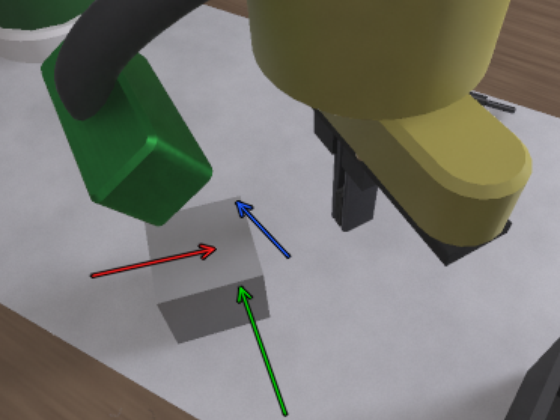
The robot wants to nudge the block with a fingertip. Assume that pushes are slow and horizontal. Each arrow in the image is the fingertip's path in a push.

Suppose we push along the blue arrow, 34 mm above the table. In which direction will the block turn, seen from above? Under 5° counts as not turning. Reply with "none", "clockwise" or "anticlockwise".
anticlockwise
